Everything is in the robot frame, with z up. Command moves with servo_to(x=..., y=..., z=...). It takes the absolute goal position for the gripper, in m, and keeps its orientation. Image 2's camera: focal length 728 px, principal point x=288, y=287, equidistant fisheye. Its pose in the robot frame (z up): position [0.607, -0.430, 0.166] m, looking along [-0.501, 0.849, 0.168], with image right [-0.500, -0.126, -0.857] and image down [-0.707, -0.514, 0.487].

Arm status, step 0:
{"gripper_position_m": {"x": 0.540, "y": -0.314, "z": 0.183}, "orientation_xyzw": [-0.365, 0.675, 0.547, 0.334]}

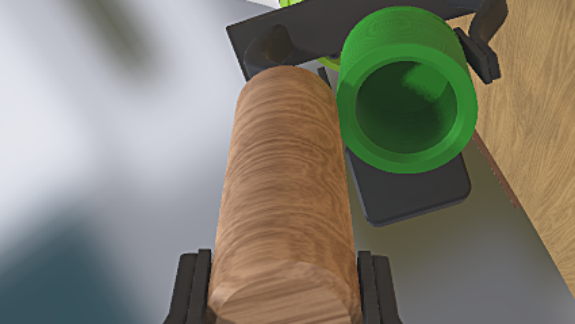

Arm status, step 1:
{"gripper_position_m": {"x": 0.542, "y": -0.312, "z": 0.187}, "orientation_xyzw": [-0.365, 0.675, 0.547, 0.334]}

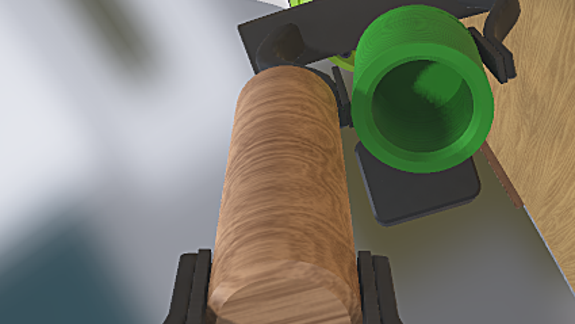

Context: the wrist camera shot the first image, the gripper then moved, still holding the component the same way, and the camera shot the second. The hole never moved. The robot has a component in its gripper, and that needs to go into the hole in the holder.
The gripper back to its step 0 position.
servo_to(x=0.540, y=-0.314, z=0.183)
